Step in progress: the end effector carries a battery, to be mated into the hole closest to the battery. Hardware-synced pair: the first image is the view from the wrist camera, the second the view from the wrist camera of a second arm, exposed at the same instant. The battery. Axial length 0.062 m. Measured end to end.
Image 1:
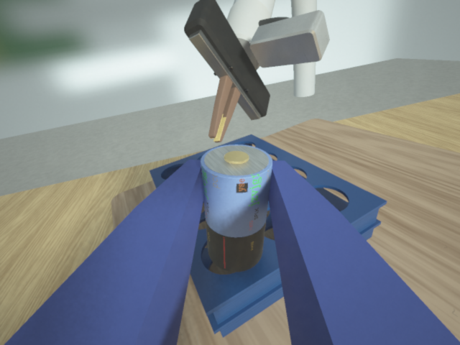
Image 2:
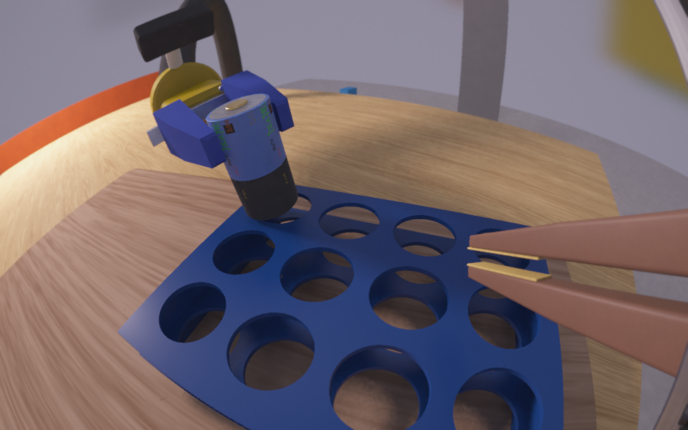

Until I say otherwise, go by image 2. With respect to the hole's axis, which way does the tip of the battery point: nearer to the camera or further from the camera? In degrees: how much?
Further, 4 deg
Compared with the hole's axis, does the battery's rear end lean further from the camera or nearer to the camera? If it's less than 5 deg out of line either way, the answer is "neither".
neither
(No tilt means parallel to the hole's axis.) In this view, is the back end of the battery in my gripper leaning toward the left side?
Yes
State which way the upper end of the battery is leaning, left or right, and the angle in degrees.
Left, 8 degrees
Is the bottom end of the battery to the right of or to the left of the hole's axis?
Left
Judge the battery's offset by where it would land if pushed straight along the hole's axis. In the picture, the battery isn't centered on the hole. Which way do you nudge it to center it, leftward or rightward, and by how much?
Rightward, 6.8 mm
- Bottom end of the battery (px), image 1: [235, 247]
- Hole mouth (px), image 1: [226, 250]
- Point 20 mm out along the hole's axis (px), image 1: [221, 227]
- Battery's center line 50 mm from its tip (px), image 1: [236, 178]
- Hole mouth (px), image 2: [283, 206]
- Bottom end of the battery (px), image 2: [271, 201]
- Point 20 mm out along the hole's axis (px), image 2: [278, 177]
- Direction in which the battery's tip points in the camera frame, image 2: [0.15, 0.74, 0.66]
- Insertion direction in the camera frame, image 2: [0.04, 0.81, 0.58]
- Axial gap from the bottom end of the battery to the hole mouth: 5.0 mm
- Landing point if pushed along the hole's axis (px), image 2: [273, 208]
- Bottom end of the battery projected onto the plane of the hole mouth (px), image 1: [236, 253]
